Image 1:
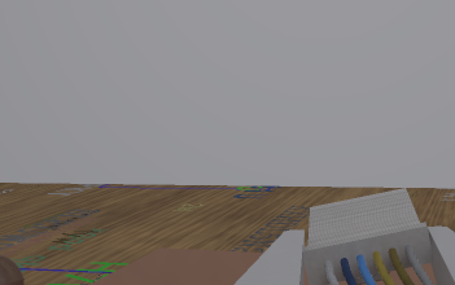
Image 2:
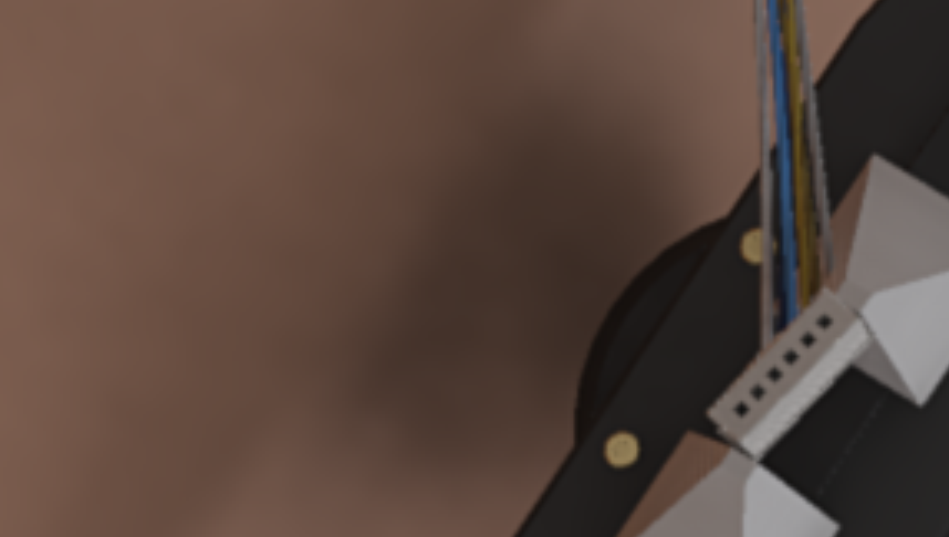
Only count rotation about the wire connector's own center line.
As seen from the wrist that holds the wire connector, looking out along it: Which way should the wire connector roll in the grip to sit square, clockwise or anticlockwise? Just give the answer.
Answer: Clockwise
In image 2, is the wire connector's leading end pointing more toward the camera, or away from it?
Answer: Toward
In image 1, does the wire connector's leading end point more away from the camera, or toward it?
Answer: Away
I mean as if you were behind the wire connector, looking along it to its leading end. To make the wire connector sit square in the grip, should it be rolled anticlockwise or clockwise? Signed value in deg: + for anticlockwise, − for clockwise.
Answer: -10
